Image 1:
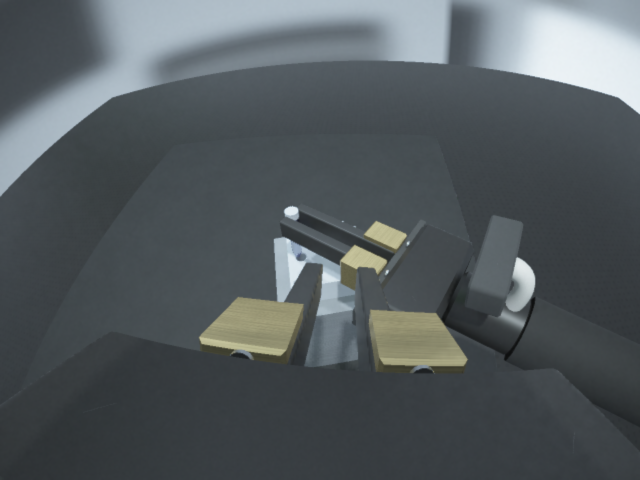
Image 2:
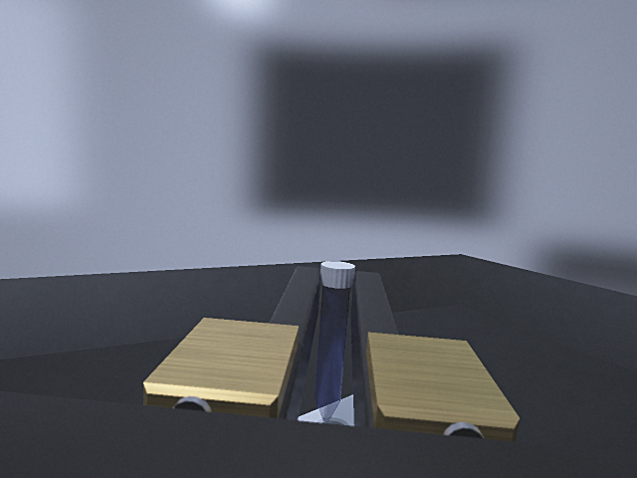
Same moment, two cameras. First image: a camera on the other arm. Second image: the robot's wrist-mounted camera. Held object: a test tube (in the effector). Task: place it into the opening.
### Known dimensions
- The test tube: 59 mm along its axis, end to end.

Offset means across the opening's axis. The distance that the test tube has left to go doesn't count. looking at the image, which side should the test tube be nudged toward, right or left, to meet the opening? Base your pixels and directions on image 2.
right
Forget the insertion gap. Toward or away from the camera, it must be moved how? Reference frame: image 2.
Toward the camera
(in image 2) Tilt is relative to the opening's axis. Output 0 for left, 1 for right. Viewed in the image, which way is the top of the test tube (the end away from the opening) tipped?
1
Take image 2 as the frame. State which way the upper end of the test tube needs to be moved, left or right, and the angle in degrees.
Left, 2 degrees
